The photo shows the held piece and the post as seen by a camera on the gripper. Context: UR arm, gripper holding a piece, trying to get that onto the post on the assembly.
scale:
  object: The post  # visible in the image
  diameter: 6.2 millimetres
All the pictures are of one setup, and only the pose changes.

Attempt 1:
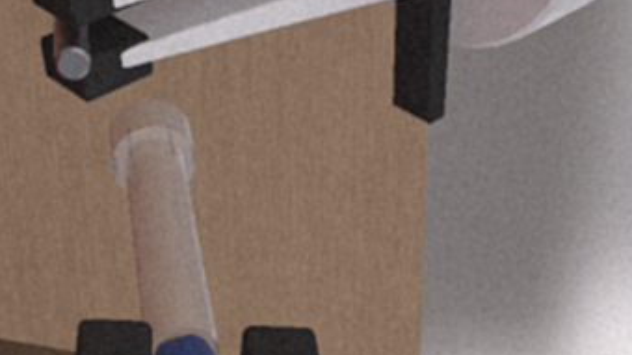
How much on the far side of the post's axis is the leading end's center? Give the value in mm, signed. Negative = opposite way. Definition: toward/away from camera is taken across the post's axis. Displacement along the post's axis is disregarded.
-1

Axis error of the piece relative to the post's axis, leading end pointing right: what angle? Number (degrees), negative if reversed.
0

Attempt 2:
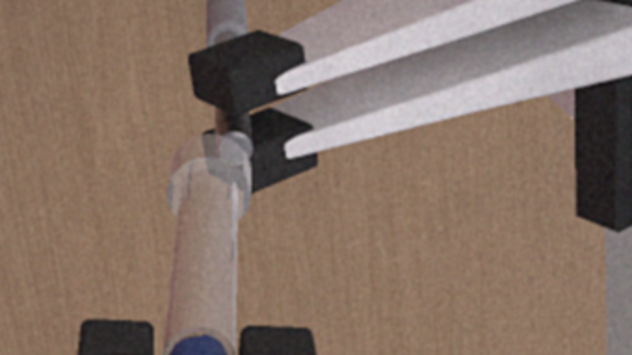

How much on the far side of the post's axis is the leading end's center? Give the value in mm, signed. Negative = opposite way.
-1

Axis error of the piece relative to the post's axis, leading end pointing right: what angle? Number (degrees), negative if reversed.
2

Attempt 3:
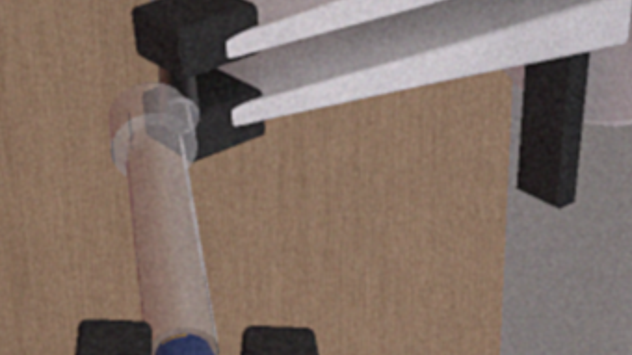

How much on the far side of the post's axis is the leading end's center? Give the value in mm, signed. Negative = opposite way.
-1

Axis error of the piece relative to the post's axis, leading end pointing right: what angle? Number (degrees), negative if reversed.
-3

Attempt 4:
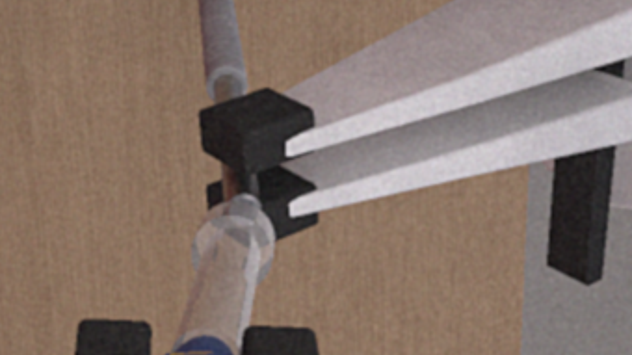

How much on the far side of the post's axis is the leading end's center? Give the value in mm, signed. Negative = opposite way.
0

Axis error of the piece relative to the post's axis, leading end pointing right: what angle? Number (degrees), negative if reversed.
6

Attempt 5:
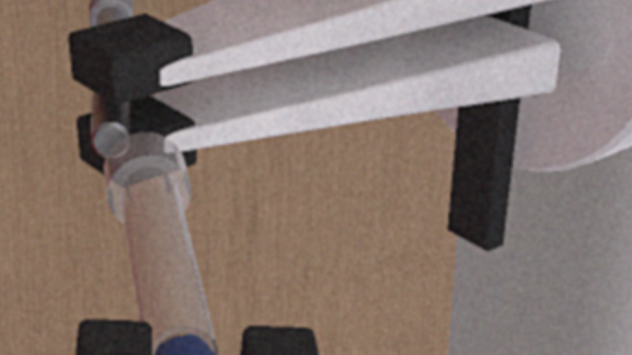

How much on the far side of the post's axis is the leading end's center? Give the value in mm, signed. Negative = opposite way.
4

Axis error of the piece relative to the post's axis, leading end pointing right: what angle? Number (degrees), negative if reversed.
-4

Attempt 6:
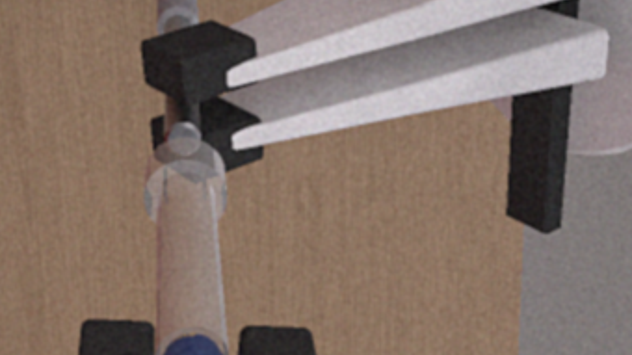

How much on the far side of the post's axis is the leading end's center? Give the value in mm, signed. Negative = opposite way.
0

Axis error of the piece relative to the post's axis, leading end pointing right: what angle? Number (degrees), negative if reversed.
0

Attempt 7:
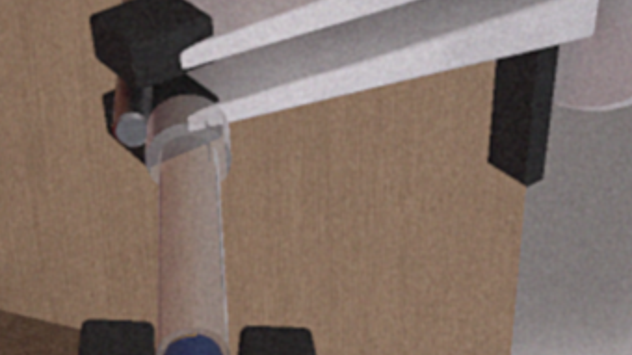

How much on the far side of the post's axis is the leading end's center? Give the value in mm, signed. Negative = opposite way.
-2

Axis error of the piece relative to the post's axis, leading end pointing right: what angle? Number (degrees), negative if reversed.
0

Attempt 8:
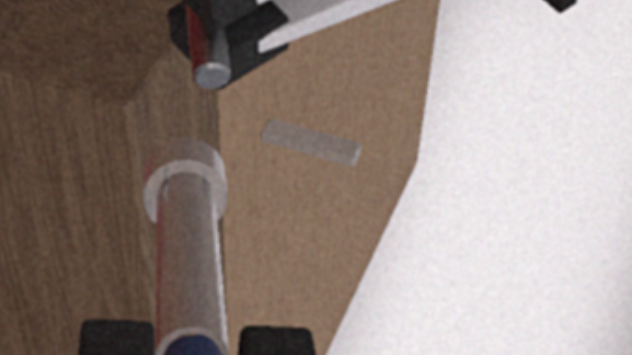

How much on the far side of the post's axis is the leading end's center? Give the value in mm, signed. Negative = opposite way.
6

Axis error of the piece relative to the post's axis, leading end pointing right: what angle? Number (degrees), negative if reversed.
1
